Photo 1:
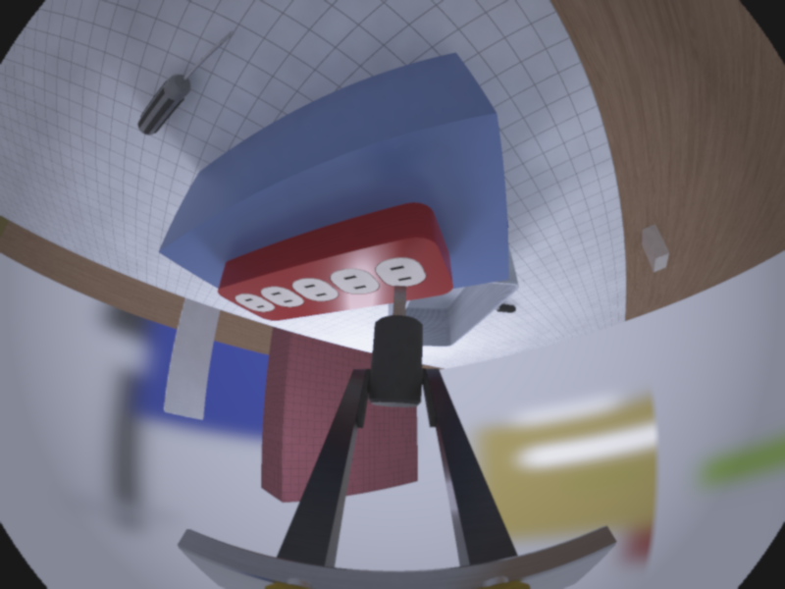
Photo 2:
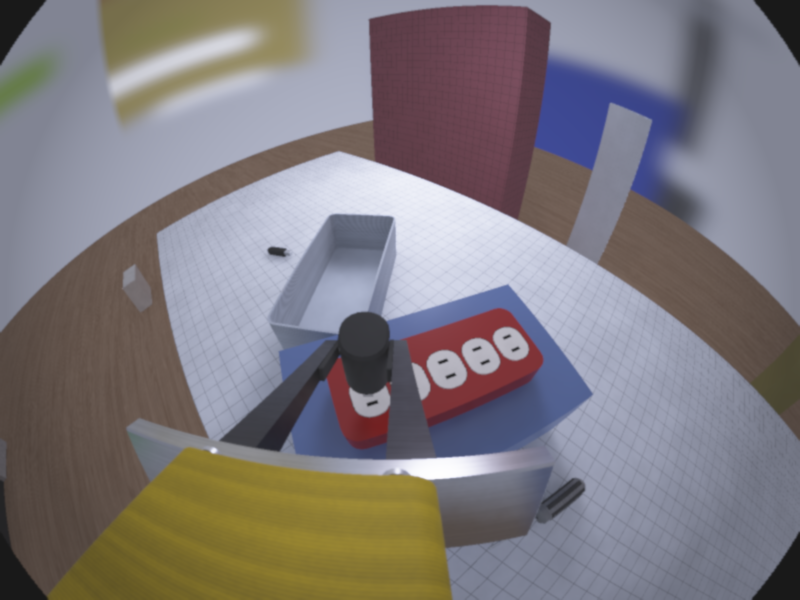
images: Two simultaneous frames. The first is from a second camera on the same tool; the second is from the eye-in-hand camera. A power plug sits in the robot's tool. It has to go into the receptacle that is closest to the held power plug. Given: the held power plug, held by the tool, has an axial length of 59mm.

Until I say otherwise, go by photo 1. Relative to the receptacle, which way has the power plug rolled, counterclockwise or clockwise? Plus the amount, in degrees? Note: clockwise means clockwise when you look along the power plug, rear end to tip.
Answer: Clockwise, 20 degrees

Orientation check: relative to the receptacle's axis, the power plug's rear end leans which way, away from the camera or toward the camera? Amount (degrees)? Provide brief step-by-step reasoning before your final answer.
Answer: If it were straight, the power plug would be seen about 64° from end-on
It's seen about 63° from end-on
Its rear end leans 64 - 63 = 1° toward the camera, so its tip points away from the camera
=> Toward, 1 degree

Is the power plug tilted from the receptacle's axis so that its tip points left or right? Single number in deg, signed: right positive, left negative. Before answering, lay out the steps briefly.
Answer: Tip at (400, 291)
50 mm back along its center line: (395, 385)
If it were straight, that would be at (401, 386)
The difference has a component of 6.1 px left
At about 2.12 px/mm, that's 6.1 / 2.12 = 2.9 mm
Its rear end leans asin(2.9 / 50) = 3° that way, so its tip points right
=> 3
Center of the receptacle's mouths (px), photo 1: (401, 273)
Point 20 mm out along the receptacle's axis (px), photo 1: (401, 307)
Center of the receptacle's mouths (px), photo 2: (369, 395)
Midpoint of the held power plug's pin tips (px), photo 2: (368, 386)
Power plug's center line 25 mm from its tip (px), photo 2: (366, 368)
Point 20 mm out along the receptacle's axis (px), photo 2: (366, 381)
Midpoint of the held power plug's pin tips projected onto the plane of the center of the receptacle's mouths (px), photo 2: (370, 393)
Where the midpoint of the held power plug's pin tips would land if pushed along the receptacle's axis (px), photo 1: (399, 274)

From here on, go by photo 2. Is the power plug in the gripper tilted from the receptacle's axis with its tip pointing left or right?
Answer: Left

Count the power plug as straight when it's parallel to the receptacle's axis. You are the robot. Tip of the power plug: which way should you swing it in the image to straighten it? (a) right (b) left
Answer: a
